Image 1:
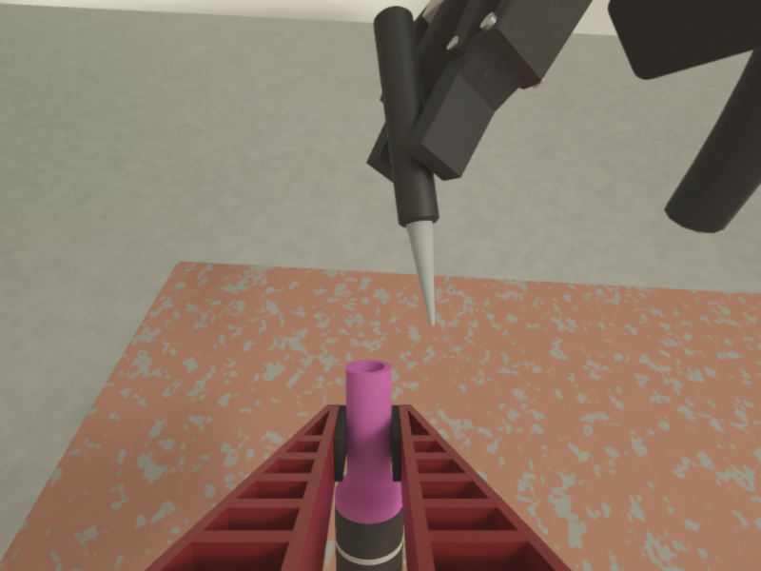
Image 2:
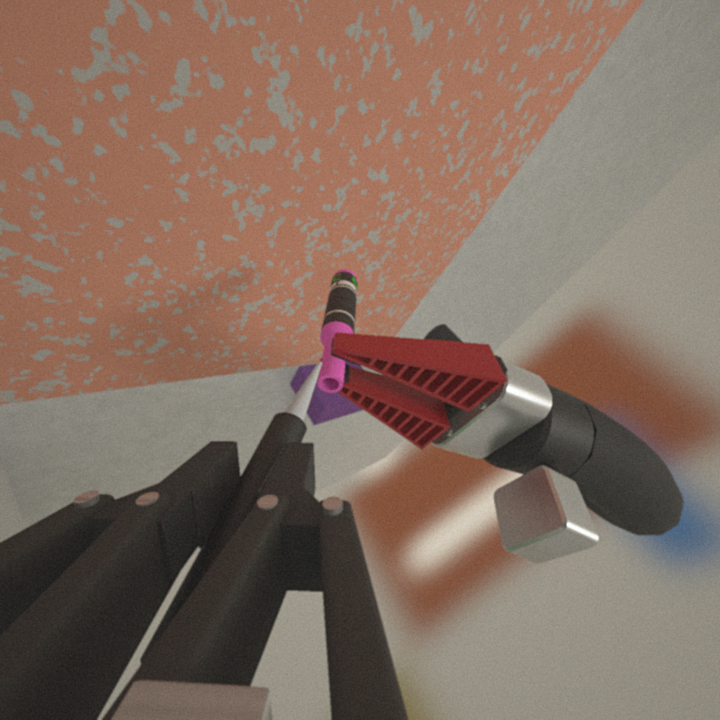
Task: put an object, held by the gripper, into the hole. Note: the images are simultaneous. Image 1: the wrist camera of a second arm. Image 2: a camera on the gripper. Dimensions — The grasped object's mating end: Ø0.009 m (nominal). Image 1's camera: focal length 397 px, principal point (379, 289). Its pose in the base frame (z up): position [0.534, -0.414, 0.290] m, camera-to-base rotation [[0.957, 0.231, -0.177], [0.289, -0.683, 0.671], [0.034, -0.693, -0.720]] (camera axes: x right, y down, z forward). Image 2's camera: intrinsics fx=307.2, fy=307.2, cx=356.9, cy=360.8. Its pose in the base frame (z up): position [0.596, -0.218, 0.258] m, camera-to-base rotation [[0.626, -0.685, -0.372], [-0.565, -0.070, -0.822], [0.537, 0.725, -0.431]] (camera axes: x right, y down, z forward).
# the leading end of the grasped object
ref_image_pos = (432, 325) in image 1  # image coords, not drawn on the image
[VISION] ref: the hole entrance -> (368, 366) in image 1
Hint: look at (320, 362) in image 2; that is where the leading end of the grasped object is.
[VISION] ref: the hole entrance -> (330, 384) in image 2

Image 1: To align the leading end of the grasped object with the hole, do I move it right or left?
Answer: Left
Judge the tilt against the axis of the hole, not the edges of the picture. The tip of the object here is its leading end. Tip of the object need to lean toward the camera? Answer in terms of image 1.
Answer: No
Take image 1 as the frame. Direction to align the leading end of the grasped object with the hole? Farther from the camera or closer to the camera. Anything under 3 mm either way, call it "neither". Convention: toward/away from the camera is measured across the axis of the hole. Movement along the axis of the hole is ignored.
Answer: Closer
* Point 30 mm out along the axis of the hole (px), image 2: (323, 429)
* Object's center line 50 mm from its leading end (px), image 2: (274, 456)
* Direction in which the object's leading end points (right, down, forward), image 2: [0.25, -0.67, 0.70]
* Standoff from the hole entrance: 10 mm
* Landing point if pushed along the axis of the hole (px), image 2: (322, 349)
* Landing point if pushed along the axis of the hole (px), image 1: (431, 353)
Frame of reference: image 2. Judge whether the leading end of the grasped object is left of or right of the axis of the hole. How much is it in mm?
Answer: Left, 7 mm
